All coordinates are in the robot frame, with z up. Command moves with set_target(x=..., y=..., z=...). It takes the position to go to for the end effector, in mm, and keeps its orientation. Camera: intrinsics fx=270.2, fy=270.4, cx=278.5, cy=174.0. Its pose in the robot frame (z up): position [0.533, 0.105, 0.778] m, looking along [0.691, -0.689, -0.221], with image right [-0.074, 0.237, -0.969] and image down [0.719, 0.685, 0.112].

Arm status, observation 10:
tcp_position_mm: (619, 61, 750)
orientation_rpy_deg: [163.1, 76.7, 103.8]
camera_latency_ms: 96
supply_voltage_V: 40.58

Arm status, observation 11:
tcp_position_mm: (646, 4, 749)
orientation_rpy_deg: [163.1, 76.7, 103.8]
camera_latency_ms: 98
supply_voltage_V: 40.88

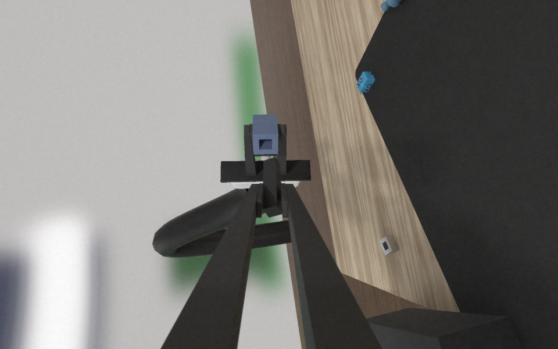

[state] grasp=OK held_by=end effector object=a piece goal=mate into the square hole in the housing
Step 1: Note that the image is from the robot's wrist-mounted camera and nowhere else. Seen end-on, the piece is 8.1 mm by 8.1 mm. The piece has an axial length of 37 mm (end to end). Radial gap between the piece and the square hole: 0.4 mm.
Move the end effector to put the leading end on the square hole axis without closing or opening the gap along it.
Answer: set_target(x=649, y=3, z=753)
